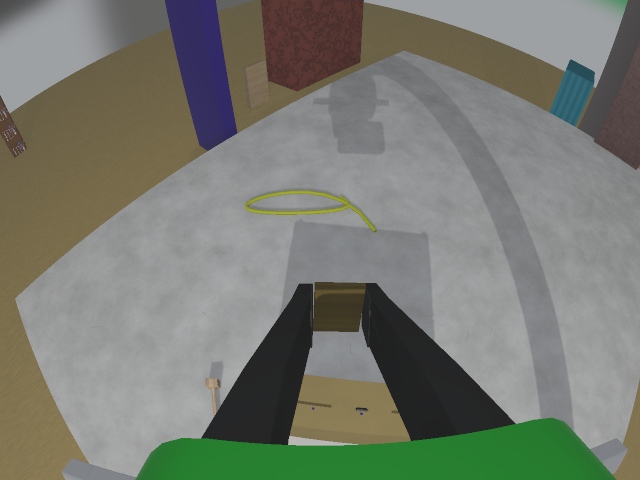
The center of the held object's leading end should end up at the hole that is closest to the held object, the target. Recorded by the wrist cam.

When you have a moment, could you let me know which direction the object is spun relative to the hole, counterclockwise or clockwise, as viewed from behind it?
Counterclockwise
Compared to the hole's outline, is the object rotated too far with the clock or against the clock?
against
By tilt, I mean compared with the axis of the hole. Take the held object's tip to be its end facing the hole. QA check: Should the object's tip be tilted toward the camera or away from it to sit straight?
The tip should be tilted 4° toward the camera.
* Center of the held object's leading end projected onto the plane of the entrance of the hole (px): x=326, y=413
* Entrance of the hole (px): x=314, y=404
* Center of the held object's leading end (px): x=335, y=330
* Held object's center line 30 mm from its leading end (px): x=340, y=286
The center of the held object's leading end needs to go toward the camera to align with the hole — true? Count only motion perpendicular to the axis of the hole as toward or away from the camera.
No
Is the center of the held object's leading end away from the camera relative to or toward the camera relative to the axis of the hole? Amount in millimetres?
Toward, 7 mm
